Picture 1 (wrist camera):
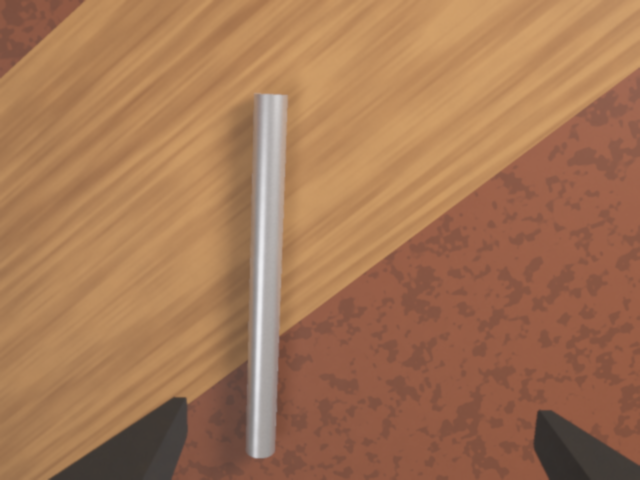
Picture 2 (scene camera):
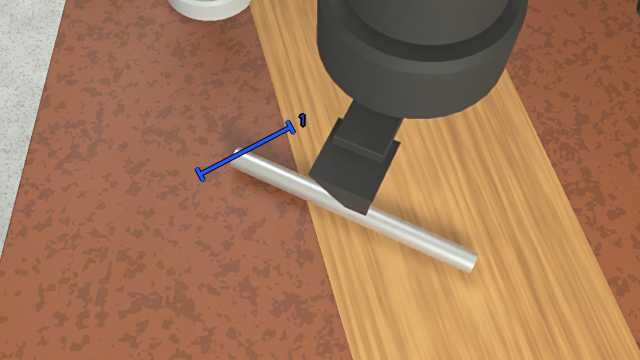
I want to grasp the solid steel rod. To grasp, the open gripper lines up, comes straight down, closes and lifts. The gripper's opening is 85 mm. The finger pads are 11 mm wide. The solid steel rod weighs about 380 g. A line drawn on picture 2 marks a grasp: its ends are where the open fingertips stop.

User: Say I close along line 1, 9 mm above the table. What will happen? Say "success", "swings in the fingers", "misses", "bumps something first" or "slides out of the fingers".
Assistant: slides out of the fingers

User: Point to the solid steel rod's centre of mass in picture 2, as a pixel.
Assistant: (350, 208)
